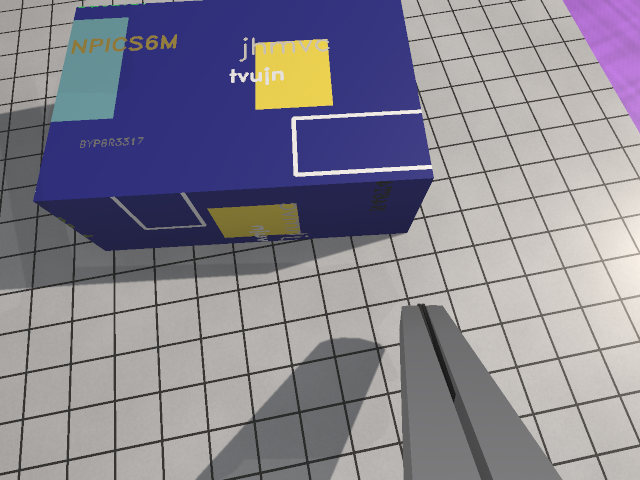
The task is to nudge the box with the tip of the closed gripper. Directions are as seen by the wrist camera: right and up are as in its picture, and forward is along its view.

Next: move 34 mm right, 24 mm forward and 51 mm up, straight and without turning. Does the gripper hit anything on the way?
No.

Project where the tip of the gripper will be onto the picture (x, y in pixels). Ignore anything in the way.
[495, 162]
